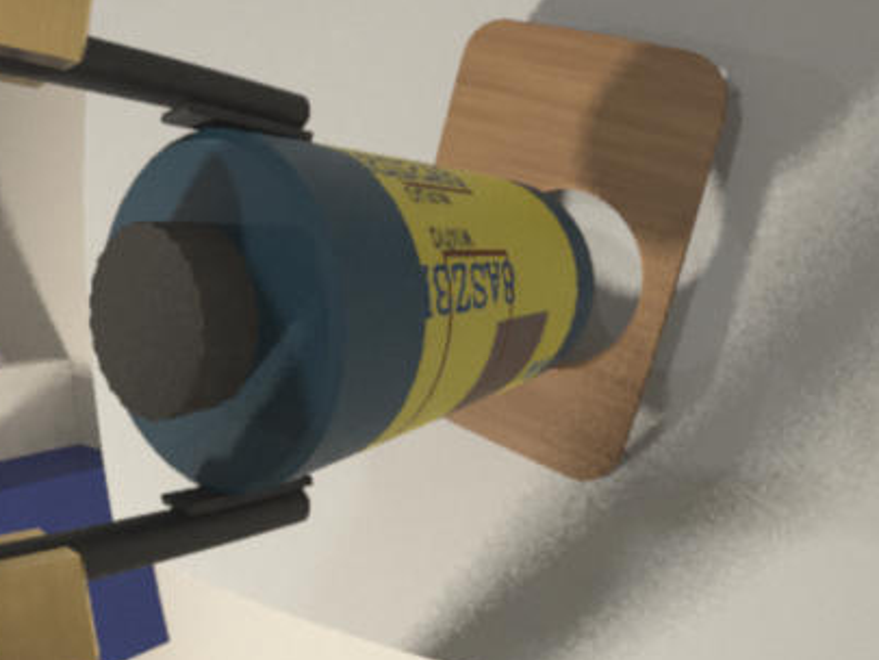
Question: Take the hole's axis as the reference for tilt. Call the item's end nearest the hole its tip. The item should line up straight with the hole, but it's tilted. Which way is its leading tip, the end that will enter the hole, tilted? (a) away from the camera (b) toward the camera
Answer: a
